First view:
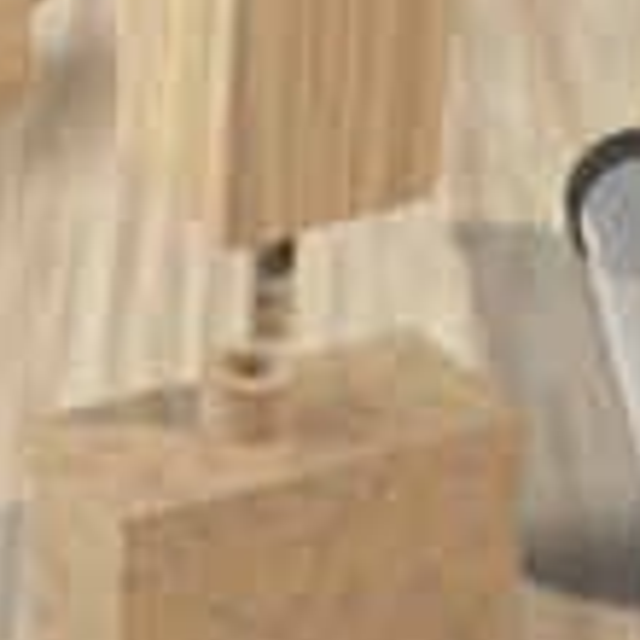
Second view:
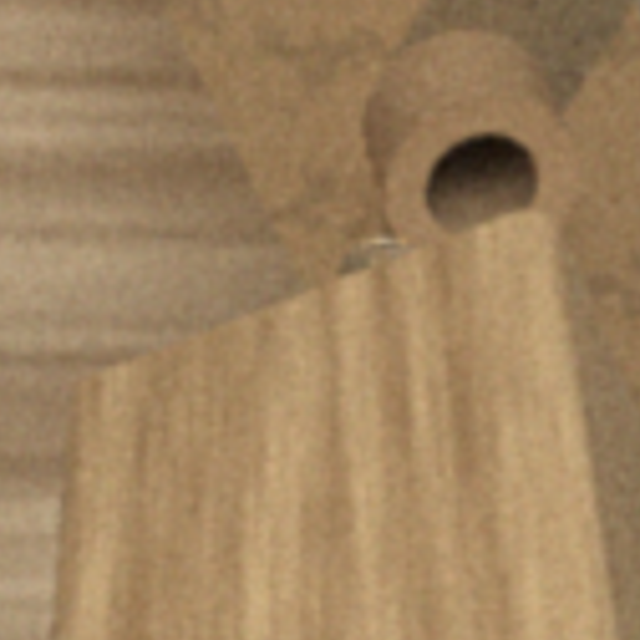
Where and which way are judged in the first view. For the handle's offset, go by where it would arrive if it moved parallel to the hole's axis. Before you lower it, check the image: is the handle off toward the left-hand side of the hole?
No
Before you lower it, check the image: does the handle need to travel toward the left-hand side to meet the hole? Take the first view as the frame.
Yes
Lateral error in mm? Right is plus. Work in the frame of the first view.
1.9 mm
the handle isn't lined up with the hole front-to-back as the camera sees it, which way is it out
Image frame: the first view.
forward, toward the camera
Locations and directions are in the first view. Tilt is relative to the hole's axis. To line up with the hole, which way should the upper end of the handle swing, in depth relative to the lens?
Away from the lens
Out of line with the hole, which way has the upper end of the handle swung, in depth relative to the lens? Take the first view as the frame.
Toward the lens
